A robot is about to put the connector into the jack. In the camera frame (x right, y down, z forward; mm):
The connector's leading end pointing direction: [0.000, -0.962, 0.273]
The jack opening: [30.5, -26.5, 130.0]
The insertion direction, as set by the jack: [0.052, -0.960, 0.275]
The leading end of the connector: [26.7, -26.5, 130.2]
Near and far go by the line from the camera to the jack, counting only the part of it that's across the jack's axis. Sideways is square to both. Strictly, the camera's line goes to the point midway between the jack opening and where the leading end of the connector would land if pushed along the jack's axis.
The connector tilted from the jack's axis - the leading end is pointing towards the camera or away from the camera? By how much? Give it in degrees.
towards, 0.8 degrees
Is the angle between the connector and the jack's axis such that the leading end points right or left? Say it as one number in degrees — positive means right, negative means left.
-2.9
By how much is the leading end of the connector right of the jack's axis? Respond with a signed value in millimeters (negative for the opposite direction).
-4
